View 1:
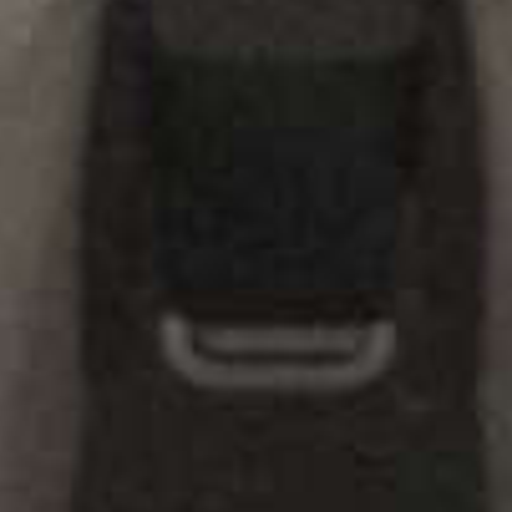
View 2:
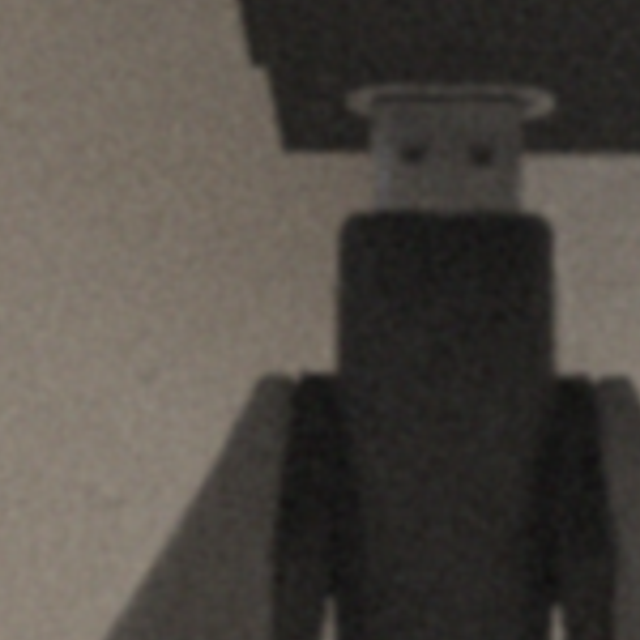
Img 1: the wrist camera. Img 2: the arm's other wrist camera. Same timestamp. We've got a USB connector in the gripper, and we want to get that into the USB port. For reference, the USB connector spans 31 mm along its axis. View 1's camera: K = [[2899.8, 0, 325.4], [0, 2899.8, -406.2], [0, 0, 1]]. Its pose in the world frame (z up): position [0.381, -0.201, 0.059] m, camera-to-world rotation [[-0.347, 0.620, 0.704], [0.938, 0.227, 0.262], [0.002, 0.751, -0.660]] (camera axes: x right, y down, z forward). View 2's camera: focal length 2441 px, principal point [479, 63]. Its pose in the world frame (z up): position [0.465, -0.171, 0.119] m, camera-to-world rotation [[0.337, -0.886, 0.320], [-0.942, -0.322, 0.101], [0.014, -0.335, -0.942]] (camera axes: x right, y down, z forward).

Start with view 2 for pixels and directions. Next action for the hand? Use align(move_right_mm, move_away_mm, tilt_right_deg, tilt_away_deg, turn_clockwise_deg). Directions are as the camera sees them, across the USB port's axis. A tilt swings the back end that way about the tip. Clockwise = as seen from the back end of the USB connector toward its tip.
align(0.2, -0.1, 0, 0, 0)
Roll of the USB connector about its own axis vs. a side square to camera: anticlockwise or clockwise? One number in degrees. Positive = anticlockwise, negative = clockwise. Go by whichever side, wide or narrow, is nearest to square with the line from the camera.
0
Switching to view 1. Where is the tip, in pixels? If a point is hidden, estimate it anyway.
[283, 332]
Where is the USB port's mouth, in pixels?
[278, 334]
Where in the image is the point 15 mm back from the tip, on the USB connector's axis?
[284, 177]
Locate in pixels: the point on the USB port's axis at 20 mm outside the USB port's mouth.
[280, 123]
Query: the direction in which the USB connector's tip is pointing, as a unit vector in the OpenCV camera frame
[-0.01, 0.66, 0.75]
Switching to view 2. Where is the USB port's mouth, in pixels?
[451, 102]
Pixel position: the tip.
[447, 105]
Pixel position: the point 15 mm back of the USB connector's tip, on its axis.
[445, 372]
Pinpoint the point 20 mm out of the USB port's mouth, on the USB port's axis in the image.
[448, 463]
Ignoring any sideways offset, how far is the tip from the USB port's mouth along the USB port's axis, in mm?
0.2 mm
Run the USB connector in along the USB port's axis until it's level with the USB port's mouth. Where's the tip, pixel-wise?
[447, 102]
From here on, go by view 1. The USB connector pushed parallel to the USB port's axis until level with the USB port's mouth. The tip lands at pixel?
[283, 333]
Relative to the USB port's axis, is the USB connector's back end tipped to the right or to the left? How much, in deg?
0°
